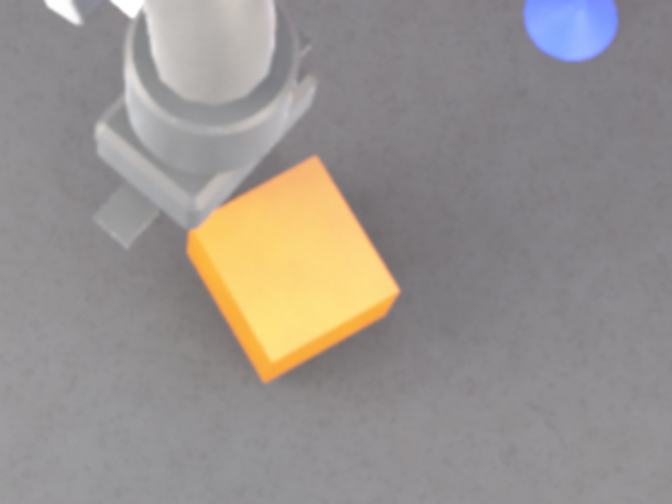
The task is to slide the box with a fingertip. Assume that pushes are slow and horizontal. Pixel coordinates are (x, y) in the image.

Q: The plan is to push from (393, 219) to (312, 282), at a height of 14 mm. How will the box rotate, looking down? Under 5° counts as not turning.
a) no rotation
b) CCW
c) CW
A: c
